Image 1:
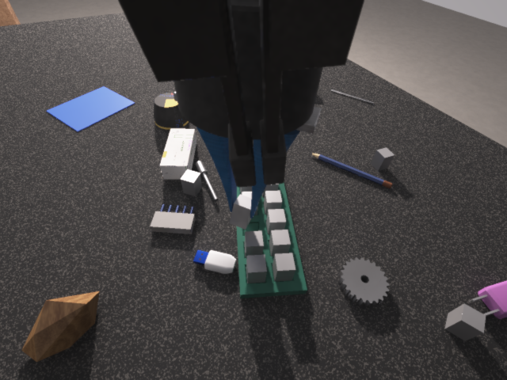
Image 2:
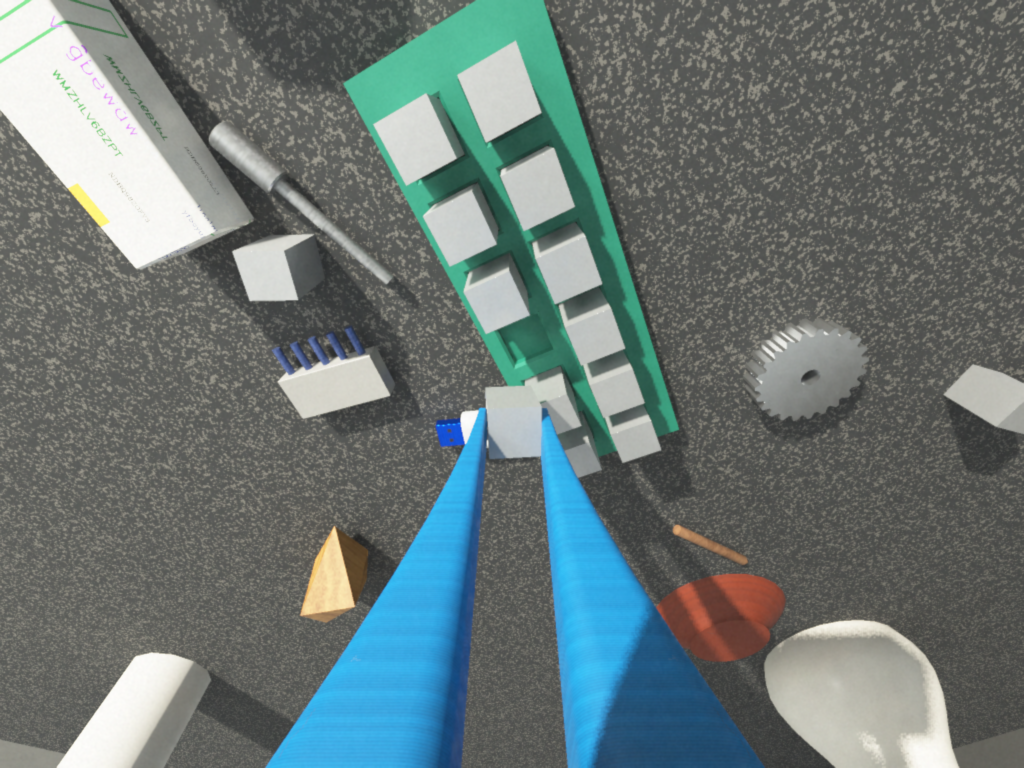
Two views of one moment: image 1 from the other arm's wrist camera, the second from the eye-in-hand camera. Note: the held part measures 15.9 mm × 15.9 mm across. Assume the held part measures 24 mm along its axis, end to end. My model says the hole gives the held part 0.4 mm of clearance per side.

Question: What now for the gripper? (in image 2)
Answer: Tilt the held part's rear end 5° left and 16° to the far side, pivoting on its leading end. Roll it 24° counterclockwise, as seen from its rear end. Move the held part 0.7 cm right and 1.3 cm to the near side. Then slide it straight in.
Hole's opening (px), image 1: x=251, y=227
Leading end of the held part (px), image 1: x=240, y=221
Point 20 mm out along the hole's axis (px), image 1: x=251, y=216
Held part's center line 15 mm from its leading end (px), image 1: x=243, y=209
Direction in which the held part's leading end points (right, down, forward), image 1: [-0.22, 0.81, 0.54]
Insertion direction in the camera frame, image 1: [-0.05, 0.67, 0.74]
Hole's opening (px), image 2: x=526, y=341
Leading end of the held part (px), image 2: x=508, y=408
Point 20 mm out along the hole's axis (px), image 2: x=528, y=366
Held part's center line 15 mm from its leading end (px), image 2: x=512, y=423
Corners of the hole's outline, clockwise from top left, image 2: x=497, y=331, x=537, y=314, x=553, y=350, x=515, y=366
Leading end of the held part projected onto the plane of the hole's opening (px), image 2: x=508, y=371
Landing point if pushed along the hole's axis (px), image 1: x=240, y=236
